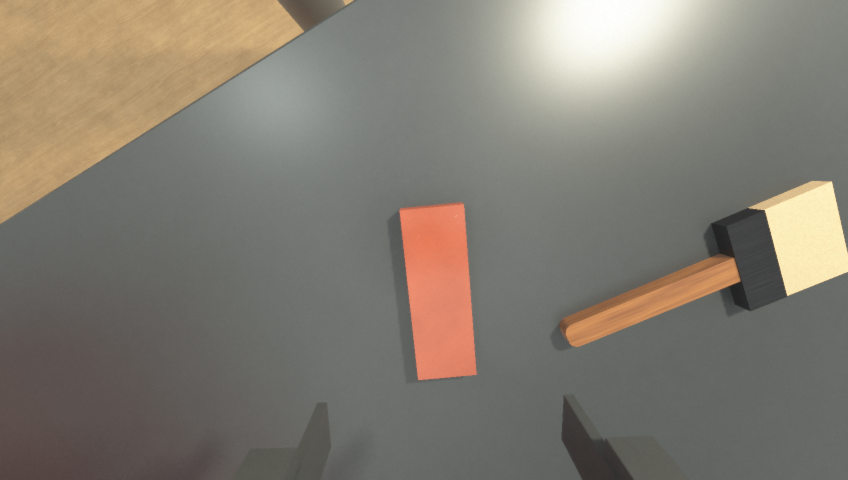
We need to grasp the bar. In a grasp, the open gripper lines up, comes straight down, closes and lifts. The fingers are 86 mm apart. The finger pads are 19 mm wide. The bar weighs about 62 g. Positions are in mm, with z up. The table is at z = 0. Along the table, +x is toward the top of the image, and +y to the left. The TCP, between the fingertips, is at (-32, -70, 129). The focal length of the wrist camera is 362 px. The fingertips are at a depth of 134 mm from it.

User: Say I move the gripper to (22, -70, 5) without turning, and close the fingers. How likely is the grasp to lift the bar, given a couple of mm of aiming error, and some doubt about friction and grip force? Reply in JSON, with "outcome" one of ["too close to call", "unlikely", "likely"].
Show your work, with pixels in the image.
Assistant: Open fingertips: (370, 224) and (497, 220)
Their height above the table: 5 mm
Way in: clear.
The fingers overlap it by 9 mm from their tips.
Width at the pads: 42 mm
Once gripped, the pads press on it head-on.
Weight: about 62 g
Center of mass: (439, 293), 50 mm horizontally from the middle of where it's gripped
The pads can hold that.
Answer: {"outcome": "likely"}
